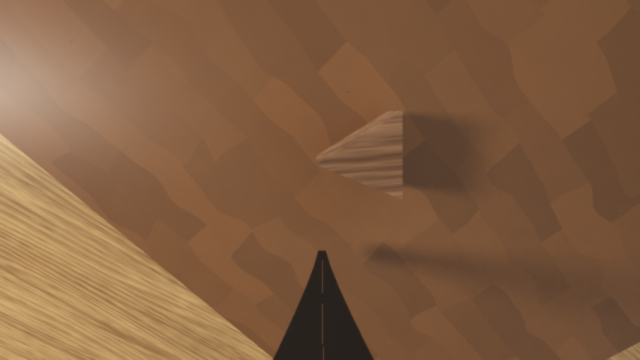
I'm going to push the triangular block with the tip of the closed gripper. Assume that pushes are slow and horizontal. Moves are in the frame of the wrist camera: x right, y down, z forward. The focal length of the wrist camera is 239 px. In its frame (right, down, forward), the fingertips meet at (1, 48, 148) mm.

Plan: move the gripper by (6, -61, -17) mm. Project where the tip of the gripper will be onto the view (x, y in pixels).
(333, 155)

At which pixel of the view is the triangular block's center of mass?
(368, 155)

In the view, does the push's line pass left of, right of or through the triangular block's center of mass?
Left of it

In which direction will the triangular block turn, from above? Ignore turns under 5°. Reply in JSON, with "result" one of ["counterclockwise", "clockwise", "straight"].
{"result": "clockwise"}

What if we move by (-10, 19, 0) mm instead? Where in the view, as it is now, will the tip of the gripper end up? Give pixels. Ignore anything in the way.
(305, 288)

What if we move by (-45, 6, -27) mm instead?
(233, 287)

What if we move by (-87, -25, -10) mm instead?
(172, 219)

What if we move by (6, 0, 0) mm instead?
(331, 257)

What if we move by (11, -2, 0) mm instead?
(339, 254)
